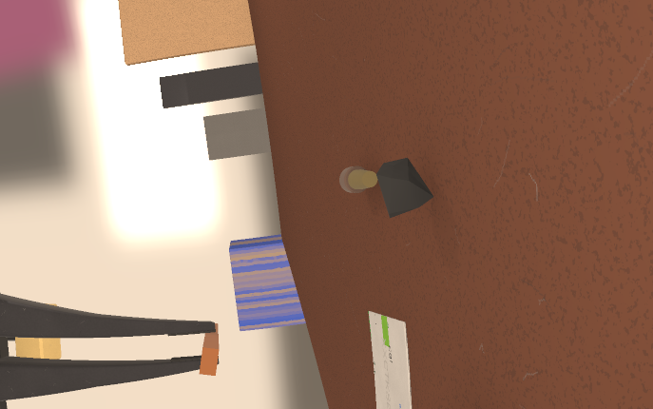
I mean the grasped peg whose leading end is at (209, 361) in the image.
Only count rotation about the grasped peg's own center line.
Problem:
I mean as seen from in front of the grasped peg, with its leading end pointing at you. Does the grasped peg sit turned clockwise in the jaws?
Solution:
yes

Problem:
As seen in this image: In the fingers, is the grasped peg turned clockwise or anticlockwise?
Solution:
clockwise
